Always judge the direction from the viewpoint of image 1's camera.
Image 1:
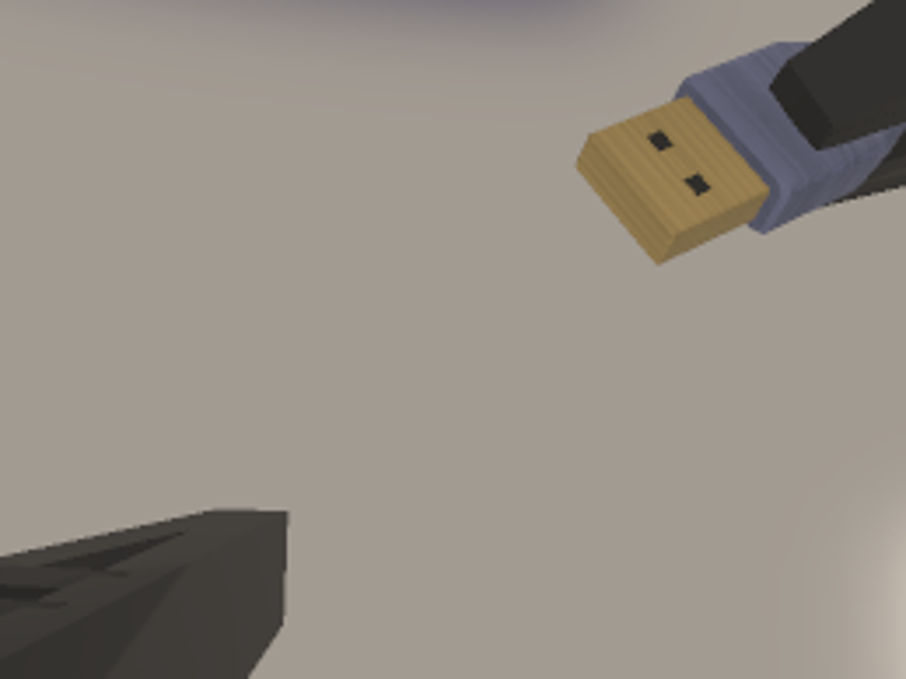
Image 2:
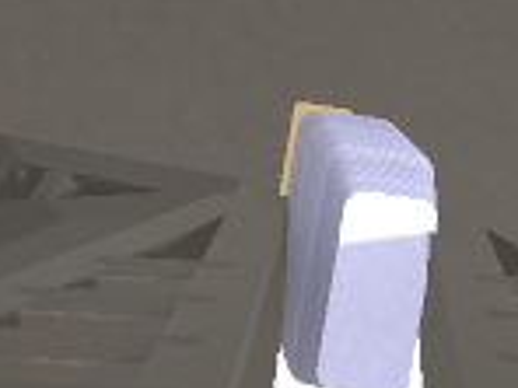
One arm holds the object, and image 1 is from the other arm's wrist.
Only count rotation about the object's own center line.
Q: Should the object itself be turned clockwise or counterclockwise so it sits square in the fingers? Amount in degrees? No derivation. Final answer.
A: clockwise, 8 deg
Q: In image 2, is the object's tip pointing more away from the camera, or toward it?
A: away
